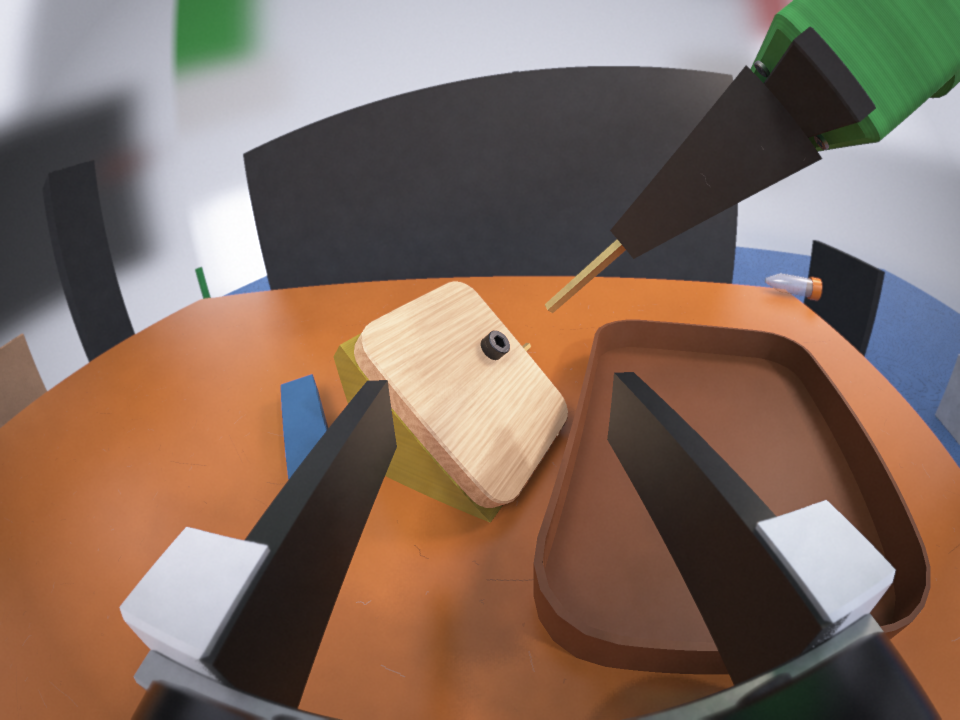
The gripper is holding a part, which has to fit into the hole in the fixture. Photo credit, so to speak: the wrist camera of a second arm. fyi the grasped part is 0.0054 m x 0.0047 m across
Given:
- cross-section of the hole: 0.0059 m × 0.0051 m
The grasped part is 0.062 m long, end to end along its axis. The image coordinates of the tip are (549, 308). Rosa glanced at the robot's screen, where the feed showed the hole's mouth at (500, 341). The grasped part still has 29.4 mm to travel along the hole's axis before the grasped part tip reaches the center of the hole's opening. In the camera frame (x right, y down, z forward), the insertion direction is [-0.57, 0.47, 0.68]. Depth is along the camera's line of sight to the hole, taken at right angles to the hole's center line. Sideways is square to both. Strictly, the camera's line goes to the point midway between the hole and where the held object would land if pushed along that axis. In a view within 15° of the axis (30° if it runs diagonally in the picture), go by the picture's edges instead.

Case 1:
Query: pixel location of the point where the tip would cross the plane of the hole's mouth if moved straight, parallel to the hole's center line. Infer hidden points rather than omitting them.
(503, 345)
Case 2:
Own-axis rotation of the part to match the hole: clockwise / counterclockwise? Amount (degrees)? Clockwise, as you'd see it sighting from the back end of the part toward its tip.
Hard to tell from this view: somewhere between 26 degrees clockwise and 5 degrees counterclockwise. A closer look or another angle would help.
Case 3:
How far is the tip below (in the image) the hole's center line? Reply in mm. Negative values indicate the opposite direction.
+2
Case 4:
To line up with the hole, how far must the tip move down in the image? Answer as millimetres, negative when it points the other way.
-2
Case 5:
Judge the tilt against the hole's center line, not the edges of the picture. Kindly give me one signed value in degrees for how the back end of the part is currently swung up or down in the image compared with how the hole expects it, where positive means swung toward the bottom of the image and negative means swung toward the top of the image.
-2°
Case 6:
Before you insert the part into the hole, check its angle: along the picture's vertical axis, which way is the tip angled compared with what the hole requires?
Down
